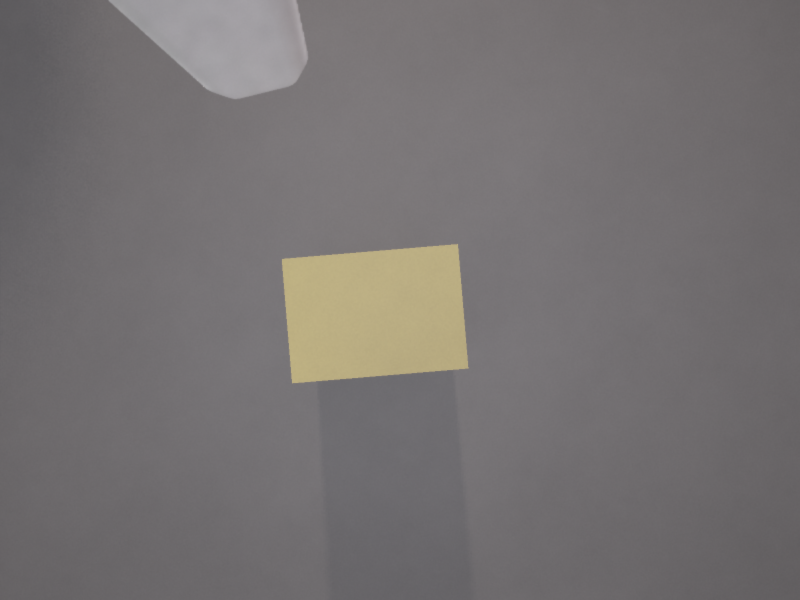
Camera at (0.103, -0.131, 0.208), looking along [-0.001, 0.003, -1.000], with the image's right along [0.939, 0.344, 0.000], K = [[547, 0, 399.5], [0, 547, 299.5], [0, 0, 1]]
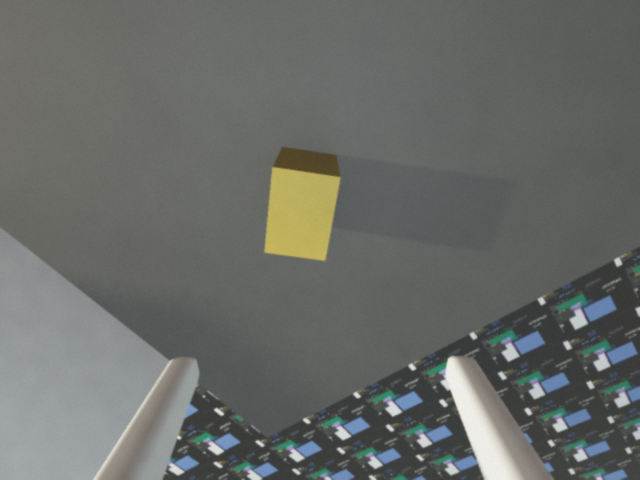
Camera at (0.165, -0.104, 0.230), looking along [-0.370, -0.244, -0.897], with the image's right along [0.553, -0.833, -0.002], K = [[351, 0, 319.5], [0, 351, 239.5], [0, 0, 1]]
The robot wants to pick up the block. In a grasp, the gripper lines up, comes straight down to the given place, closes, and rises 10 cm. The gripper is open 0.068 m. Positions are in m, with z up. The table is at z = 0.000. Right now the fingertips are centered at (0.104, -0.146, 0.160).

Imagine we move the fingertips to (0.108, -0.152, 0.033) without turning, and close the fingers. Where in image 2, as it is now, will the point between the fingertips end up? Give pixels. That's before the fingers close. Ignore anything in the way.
(333, 204)

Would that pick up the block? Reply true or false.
false

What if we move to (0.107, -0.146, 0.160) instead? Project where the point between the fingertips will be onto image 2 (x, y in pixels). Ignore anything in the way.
(326, 361)

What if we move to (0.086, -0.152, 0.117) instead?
(309, 320)

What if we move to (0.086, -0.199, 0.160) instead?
(426, 466)

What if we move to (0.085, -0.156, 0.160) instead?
(315, 421)

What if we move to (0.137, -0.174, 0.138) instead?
(454, 285)

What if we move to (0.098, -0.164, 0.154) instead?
(360, 389)
